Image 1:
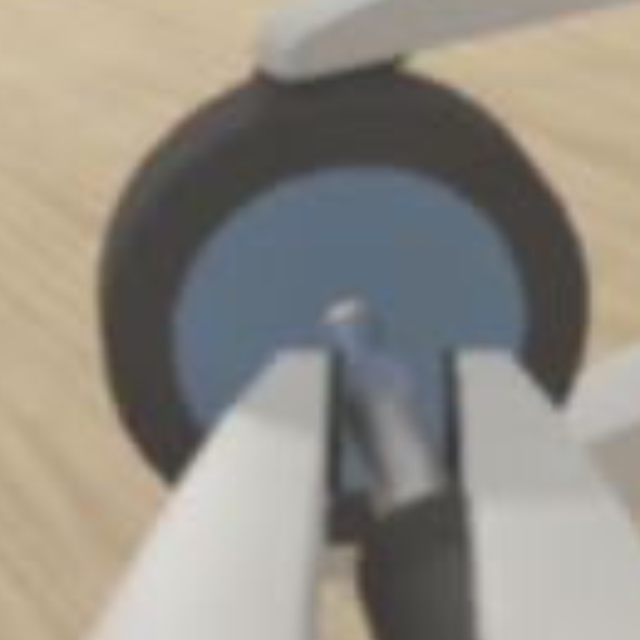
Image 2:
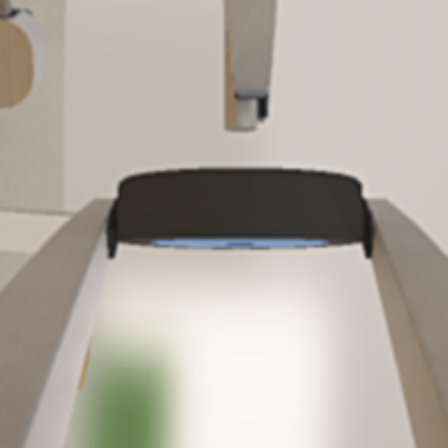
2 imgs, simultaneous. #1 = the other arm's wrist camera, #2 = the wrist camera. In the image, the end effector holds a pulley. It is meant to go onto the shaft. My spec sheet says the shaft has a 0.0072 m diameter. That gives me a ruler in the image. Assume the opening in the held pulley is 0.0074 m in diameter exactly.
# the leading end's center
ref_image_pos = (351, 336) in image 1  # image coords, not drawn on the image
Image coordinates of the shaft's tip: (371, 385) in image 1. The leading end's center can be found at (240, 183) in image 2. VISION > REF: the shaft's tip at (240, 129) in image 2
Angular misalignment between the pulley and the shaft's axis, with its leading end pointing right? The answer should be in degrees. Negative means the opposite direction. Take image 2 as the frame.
0
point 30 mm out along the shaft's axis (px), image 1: (325, 267)
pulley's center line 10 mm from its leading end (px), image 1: (337, 297)
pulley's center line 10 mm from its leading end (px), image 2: (240, 229)
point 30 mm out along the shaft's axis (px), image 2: (240, 268)
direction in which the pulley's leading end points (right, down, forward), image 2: [0.01, -0.96, 0.27]
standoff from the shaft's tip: 11.8 mm
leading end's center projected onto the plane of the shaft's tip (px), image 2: (240, 129)
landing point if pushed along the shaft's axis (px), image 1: (371, 386)
